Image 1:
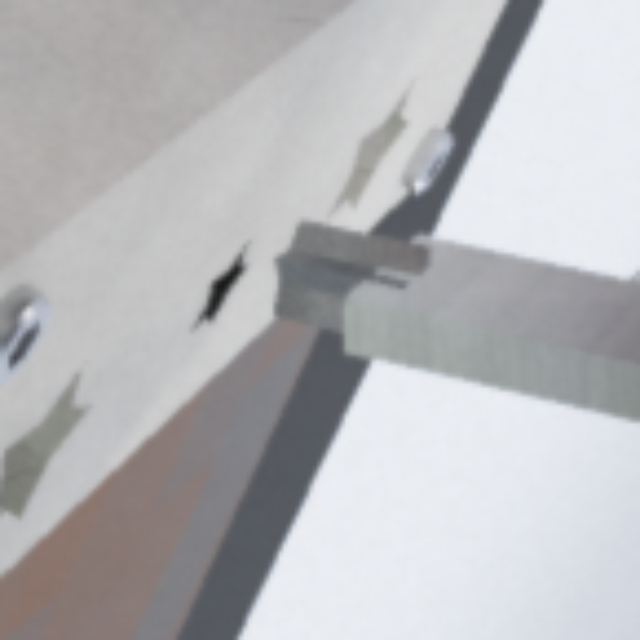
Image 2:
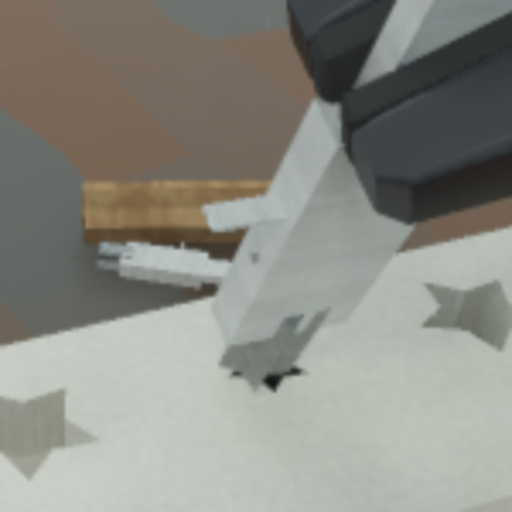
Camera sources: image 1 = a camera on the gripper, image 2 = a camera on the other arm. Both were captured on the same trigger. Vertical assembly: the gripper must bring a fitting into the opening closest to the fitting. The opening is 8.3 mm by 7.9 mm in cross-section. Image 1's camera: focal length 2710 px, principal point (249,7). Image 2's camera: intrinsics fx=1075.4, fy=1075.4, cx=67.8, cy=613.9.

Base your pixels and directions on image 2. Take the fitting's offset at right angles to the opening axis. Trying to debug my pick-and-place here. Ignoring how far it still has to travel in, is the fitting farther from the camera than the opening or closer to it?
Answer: Closer
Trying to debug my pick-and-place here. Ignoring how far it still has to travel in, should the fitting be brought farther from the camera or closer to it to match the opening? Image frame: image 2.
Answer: Farther
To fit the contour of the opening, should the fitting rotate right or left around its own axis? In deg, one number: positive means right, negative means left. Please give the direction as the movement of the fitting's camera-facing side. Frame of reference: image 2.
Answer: +2
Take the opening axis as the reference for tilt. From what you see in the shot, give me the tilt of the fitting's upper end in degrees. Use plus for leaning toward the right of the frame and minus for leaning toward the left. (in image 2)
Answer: 14°
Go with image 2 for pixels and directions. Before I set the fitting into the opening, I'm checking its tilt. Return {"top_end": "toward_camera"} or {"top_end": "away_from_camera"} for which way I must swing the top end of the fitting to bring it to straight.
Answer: {"top_end": "away_from_camera"}
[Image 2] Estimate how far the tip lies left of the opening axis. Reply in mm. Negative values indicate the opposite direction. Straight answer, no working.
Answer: +1.5
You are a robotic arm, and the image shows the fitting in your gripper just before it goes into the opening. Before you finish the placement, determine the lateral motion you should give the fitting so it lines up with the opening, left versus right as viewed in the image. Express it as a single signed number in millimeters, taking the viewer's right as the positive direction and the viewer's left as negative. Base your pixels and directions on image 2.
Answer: +1.5 mm
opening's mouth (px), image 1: (222,289)
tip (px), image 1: (291,271)
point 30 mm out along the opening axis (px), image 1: (582,522)
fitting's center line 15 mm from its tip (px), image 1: (484,314)
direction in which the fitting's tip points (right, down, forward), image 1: [-0.88, -0.16, 0.44]
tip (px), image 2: (251,359)
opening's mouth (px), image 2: (266,366)
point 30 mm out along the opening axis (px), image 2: (323,55)
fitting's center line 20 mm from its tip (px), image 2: (336,219)
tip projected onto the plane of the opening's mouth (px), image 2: (247,386)
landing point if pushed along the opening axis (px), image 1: (254,247)
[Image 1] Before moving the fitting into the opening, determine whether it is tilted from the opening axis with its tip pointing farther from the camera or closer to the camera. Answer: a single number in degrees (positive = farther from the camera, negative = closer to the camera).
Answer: +15
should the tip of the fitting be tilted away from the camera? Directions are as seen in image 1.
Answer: no
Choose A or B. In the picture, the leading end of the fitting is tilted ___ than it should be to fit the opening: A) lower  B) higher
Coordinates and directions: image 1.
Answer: A
